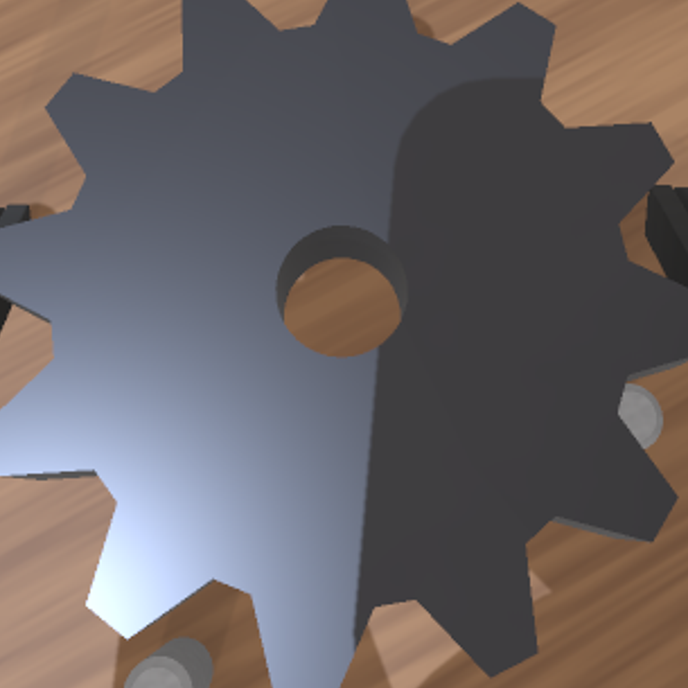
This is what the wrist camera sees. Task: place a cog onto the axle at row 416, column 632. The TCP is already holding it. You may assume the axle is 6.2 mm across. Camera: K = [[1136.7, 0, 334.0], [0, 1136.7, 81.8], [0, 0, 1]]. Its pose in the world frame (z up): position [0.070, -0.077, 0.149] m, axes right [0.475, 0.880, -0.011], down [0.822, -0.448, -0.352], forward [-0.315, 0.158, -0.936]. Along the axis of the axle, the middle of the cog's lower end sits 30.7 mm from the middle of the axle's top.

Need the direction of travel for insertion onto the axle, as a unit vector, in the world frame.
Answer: [0.00, 0.00, -1.00]
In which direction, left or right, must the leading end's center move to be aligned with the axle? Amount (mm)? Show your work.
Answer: Leading end at (342, 315), axle at (632, 416)
Gap along the axis ≈ 30.7 mm
Pushed straight on, it lands at (343, 366)
Its miss has a component of 286.1 px left
Scale that way ≈ 10.45 px/mm
Offset = 286.1 / 10.45 = 27.4 mm
Final answer: Right, 27.4 mm
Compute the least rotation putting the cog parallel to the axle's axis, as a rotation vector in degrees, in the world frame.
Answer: [0, 0, 0]
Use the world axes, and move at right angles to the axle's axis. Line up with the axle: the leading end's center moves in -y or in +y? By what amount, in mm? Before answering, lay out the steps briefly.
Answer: Move right ≈ 27.4 mm, along [0.47, 0.88, 0.00]
Move down in the image ≈ 4.7 mm, along [0.88, -0.47, 0.00]
y: 27.4 × 0.88 + 4.7 × -0.47 = 21.9 mm
Final answer: +y, 21.9 mm
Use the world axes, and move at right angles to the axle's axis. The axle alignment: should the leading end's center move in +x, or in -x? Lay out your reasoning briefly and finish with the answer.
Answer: Move right ≈ 27.4 mm, along [0.47, 0.88, 0.00]
Move down in the image ≈ 4.7 mm, along [0.88, -0.47, 0.00]
x: 27.4 × 0.47 + 4.7 × 0.88 = 17.0 mm
Final answer: +x
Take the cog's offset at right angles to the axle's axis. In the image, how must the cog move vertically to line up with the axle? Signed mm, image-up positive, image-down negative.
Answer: -4.7 mm
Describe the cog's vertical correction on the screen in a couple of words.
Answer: Move it down
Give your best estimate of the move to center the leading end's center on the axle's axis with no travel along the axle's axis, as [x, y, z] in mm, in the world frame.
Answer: [17.1, 21.9, 0.0]
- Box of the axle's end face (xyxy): [607, 391, 656, 441]
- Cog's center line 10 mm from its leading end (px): (341, 290)
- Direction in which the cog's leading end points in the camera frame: [0.01, 0.35, 0.94]
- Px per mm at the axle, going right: 10.6
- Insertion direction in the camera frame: [0.01, 0.35, 0.94]
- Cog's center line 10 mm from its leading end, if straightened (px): (341, 290)
